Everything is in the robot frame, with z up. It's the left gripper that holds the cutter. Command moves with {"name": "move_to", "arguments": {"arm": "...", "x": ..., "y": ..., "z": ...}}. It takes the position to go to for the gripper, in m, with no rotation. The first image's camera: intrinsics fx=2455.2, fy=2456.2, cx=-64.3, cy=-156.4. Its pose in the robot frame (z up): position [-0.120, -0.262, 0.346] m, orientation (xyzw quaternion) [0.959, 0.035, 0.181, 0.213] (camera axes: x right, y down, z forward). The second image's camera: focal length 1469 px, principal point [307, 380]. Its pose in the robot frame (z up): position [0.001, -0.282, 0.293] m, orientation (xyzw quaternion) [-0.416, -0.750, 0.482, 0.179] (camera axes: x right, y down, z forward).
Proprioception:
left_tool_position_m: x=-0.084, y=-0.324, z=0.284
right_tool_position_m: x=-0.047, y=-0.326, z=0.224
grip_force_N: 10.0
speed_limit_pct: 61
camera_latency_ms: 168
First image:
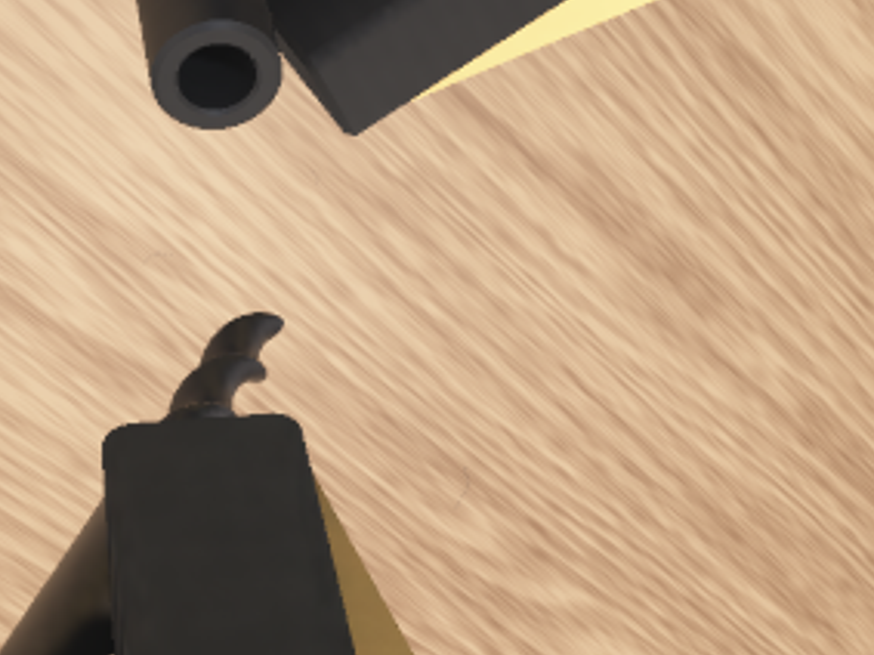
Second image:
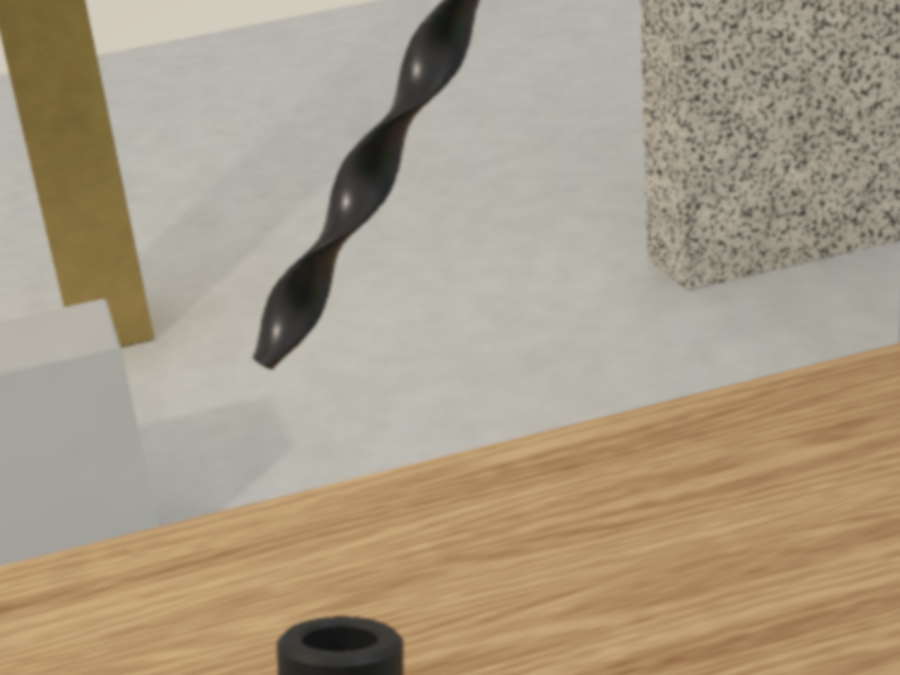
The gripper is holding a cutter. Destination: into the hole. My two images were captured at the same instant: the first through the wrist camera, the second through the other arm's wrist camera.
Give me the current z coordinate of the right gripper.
0.224
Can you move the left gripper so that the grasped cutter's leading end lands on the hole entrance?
{"name": "move_to", "arguments": {"arm": "left", "x": -0.080, "y": -0.318, "z": 0.268}}
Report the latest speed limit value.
61%
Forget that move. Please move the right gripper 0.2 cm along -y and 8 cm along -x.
{"name": "move_to", "arguments": {"arm": "right", "x": -0.127, "y": -0.328, "z": 0.224}}
